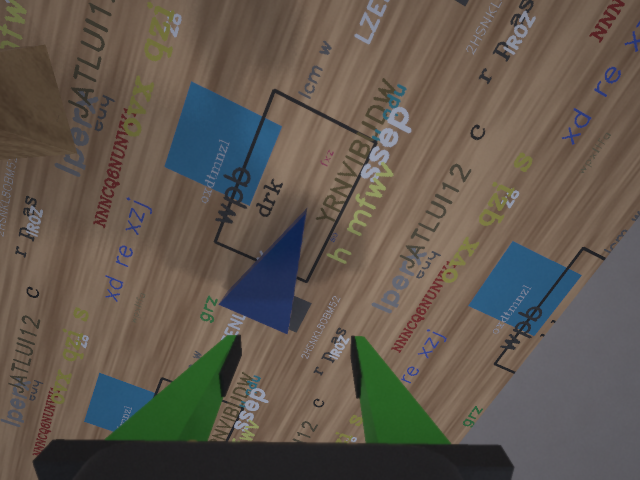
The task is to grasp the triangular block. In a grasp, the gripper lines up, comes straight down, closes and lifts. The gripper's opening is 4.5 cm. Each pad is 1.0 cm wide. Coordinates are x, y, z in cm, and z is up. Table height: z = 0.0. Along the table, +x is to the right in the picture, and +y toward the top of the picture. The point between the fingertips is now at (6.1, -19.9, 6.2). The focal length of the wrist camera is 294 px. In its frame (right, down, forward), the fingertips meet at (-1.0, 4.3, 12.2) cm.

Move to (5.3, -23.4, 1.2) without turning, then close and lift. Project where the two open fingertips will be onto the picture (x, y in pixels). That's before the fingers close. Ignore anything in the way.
(255, 341) and (328, 342)

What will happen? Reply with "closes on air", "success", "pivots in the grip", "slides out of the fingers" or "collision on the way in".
closes on air

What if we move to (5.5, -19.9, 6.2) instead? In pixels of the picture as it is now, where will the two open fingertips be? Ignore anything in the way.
(226, 344) and (335, 345)

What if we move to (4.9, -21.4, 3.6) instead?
(234, 338) and (322, 339)

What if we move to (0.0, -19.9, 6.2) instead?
(96, 343) and (204, 344)
